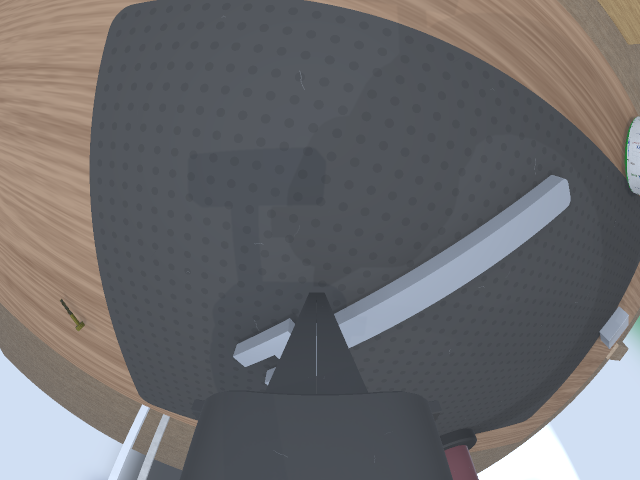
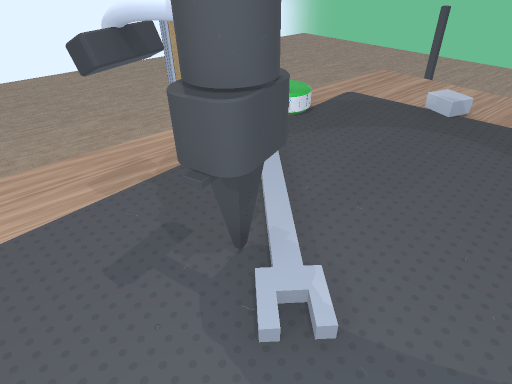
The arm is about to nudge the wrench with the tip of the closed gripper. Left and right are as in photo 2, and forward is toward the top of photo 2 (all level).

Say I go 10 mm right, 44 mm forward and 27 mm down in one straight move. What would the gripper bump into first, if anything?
The table
